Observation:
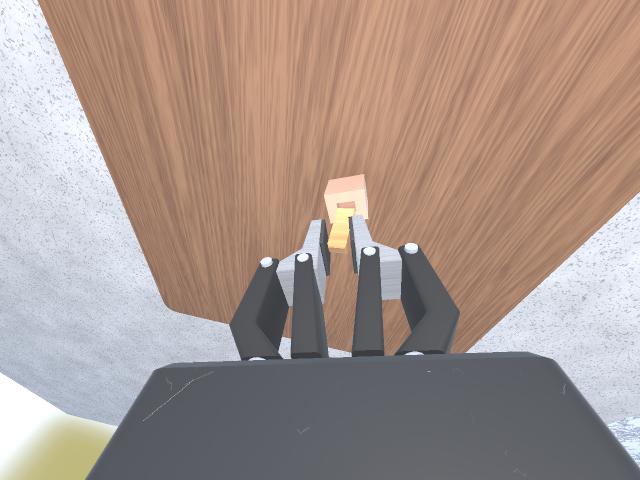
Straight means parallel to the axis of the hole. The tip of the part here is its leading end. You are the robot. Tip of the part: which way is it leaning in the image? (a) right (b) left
a

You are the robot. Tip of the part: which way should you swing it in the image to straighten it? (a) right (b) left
b

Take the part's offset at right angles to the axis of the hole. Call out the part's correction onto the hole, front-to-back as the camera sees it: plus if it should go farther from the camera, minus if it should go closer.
+1.9 mm

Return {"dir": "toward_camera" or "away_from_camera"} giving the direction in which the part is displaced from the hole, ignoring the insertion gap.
{"dir": "toward_camera"}

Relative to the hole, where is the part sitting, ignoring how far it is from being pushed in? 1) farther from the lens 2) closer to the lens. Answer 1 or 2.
2

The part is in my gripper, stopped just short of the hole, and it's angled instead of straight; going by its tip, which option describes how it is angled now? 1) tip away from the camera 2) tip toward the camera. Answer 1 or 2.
2
